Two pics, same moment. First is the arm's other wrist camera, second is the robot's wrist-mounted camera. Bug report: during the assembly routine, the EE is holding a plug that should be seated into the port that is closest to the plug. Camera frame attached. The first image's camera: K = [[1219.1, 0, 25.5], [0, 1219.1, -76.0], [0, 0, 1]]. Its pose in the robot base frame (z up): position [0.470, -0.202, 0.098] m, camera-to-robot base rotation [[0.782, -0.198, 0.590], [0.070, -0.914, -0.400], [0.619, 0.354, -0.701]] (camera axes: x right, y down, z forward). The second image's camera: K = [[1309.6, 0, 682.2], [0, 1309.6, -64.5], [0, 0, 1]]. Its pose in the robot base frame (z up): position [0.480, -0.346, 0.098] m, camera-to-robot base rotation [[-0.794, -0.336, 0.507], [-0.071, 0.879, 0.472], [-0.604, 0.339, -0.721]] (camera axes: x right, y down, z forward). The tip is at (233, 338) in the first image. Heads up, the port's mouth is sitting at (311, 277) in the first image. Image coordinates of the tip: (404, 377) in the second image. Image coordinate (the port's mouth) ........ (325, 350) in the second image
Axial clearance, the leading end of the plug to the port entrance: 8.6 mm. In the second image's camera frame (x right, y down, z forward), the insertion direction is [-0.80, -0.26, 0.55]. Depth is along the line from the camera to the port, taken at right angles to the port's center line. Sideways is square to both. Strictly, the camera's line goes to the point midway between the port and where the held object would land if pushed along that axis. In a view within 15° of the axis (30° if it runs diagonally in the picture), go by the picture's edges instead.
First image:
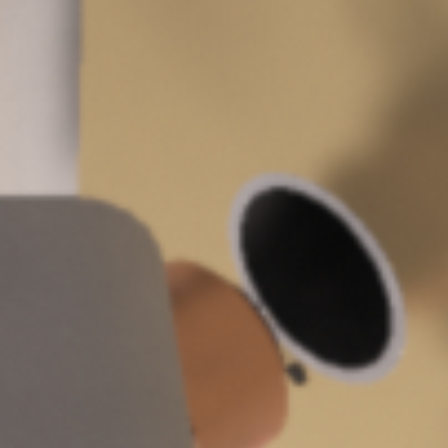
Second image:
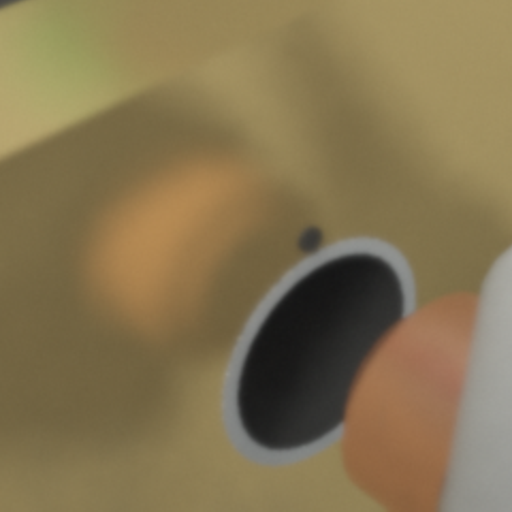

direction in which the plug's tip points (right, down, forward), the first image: [0.79, -0.26, 0.56]
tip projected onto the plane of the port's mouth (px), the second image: (328, 328)
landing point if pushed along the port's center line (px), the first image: (304, 290)

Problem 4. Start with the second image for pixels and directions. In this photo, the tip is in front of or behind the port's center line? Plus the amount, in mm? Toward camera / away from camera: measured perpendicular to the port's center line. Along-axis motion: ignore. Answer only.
in front, 1 mm

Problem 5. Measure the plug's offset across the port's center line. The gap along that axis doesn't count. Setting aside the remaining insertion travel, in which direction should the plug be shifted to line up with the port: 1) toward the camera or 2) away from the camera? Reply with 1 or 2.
2
